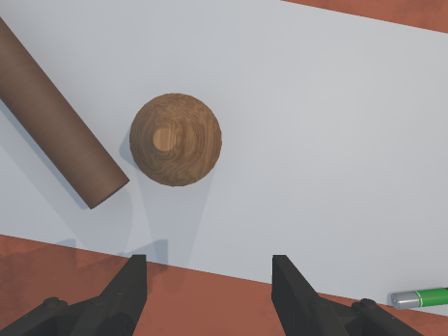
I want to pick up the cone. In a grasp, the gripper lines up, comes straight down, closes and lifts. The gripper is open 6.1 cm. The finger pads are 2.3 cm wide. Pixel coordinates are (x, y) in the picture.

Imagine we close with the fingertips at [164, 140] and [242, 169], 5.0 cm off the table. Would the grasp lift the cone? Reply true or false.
false
